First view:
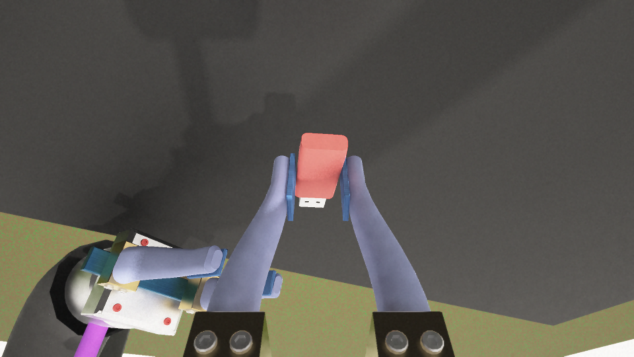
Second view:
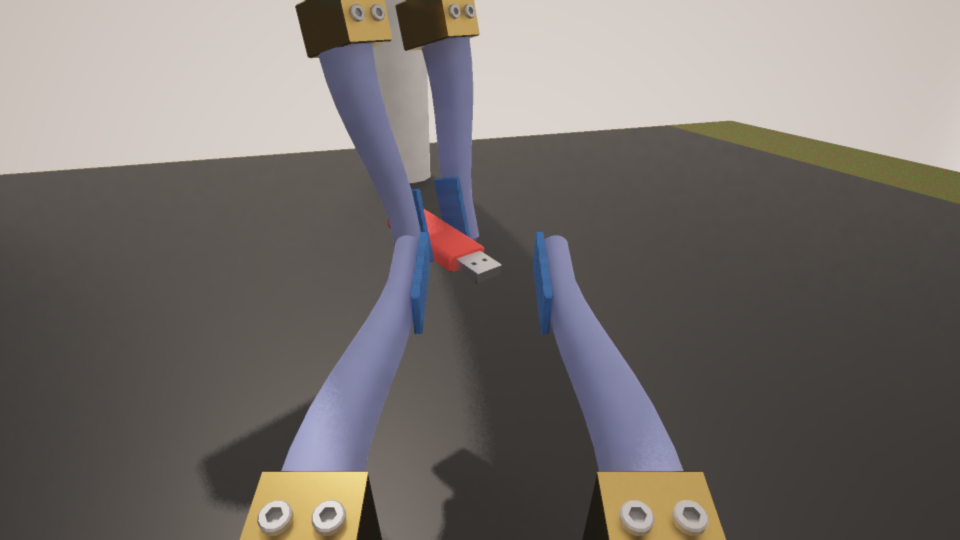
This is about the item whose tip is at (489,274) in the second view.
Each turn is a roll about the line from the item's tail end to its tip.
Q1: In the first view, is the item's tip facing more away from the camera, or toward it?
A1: away
